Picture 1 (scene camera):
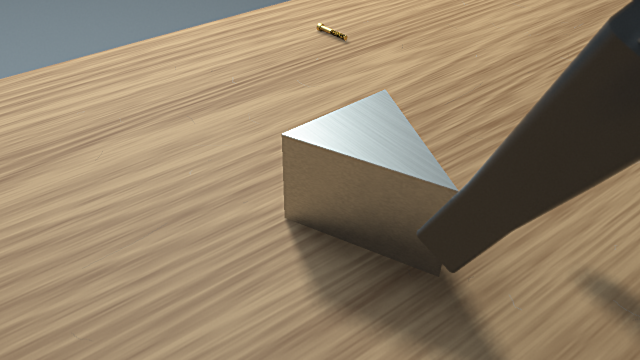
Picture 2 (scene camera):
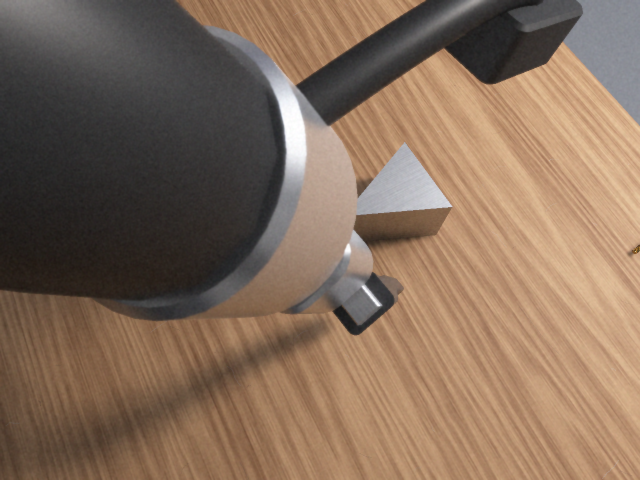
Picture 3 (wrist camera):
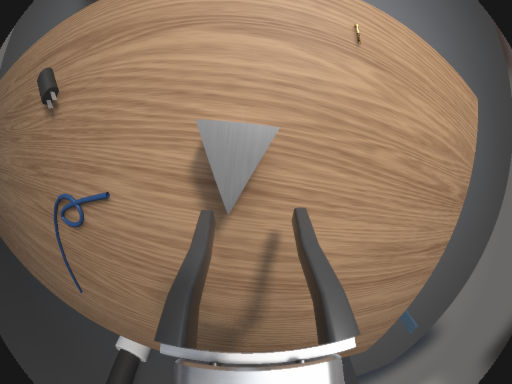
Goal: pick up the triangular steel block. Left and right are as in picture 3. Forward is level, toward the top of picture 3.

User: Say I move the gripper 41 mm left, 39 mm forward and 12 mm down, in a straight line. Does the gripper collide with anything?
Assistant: Yes
